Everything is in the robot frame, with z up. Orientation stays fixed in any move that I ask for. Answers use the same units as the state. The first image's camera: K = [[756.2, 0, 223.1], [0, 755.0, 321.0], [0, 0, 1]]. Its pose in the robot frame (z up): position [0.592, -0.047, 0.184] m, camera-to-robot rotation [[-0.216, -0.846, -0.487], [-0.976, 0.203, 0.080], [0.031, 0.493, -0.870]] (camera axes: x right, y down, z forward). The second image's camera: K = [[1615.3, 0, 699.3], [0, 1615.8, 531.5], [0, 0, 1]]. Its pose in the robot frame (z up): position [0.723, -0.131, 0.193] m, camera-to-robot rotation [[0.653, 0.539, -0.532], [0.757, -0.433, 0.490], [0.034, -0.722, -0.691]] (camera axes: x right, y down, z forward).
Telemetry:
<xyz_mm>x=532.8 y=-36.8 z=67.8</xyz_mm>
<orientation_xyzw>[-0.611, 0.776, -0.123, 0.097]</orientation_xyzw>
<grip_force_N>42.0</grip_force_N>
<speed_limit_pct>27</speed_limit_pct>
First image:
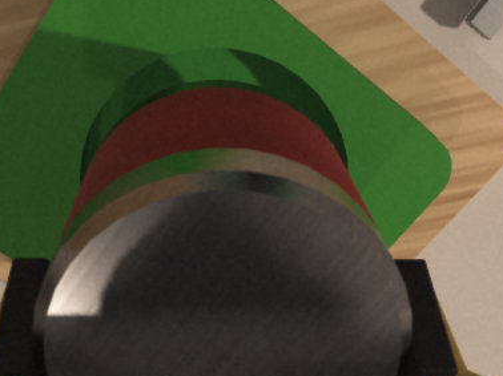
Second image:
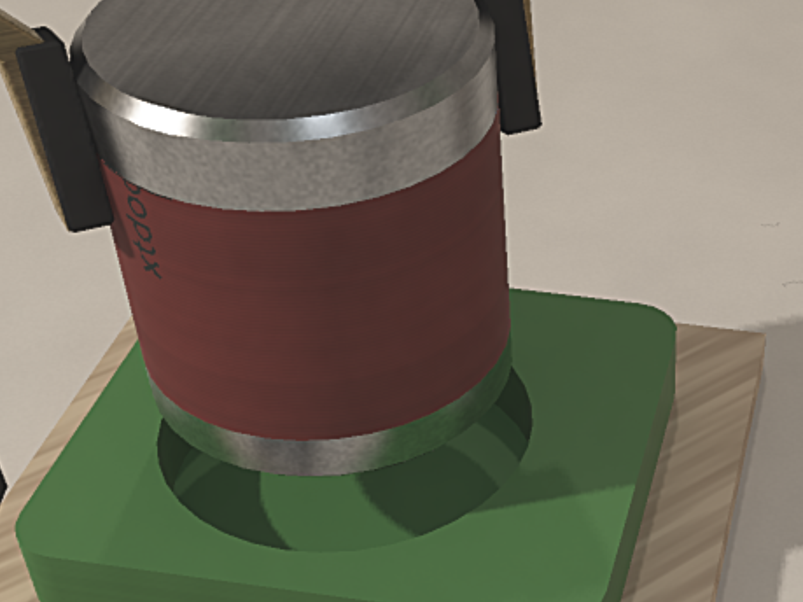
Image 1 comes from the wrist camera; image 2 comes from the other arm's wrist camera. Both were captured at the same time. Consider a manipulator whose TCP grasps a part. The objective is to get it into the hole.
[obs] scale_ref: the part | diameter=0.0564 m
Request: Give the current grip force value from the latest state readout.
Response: 42.0 N
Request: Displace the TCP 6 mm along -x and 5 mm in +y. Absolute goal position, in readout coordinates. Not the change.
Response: x=526.8 y=-31.8 z=67.8
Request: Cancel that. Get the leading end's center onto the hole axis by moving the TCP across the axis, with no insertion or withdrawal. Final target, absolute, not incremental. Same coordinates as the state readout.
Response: x=534.6 y=-37.1 z=67.8
